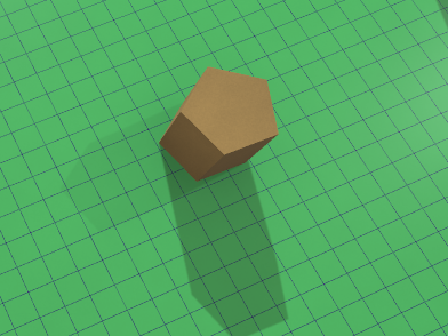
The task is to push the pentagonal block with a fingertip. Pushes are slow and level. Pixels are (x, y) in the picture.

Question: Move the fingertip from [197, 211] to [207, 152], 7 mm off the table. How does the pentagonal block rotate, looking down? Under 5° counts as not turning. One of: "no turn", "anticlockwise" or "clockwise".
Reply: no turn

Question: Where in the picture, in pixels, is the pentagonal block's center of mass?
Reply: [216, 125]

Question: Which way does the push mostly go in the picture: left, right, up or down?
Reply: up
